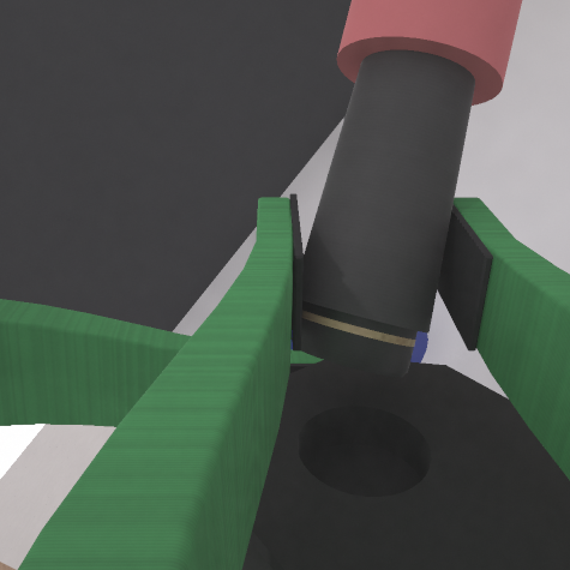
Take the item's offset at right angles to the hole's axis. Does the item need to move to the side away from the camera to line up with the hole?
No
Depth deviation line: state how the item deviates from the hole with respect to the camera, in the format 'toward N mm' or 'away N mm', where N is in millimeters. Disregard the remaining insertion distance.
away 9.9 mm
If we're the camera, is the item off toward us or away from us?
away from us
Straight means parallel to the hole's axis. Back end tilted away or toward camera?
away
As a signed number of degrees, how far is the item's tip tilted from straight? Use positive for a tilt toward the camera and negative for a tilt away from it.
+25°
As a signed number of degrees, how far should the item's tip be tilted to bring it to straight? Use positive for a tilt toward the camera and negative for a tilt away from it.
-25°
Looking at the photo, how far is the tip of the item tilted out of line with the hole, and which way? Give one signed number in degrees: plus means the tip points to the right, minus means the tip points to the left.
-10°
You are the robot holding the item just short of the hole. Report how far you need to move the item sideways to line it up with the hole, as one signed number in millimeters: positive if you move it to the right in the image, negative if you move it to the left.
+3.2 mm
